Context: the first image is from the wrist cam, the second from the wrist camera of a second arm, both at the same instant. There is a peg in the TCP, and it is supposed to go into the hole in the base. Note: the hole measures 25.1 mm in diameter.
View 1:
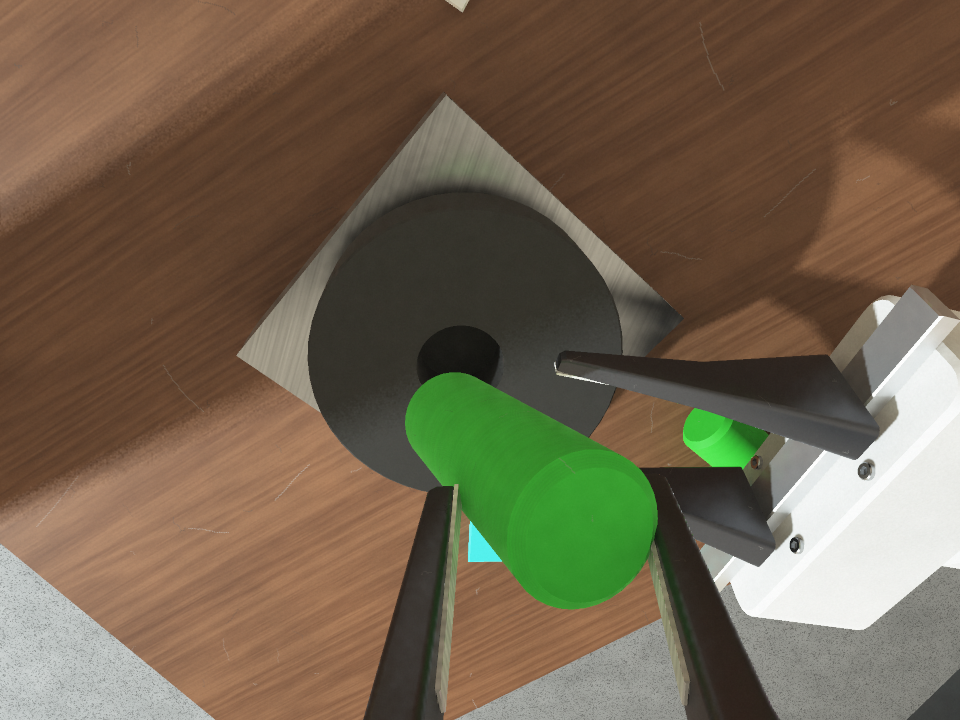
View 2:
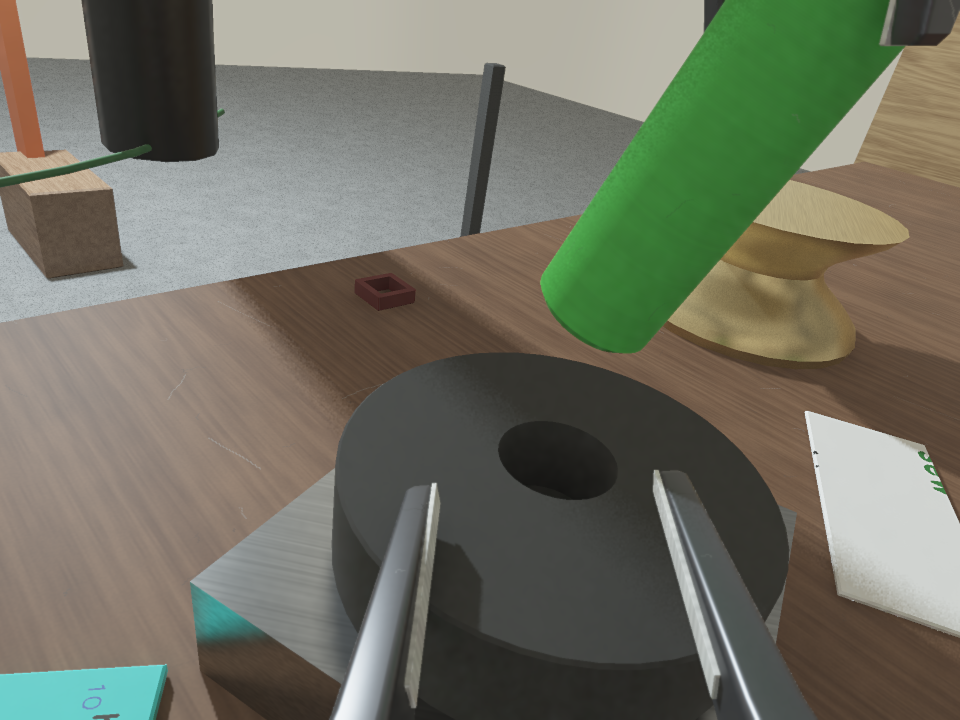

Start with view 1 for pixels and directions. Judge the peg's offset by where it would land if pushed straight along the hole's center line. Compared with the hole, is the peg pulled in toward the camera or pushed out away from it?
Pulled in

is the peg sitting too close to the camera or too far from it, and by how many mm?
too close to the camera, 0.9 mm

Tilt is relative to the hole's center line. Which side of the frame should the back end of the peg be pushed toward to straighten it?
Left

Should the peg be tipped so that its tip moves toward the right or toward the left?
Its tip should move toward the right.

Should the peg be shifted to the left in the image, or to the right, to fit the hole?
It should be shifted to the right.

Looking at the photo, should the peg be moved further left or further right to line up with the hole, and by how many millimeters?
Further right, 3.9 mm

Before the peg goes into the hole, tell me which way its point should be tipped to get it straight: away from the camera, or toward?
Toward

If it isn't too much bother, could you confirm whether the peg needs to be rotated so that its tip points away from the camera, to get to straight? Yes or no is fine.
No

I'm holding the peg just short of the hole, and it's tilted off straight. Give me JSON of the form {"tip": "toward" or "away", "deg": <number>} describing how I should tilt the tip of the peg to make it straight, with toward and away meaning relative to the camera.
{"tip": "toward", "deg": 15}
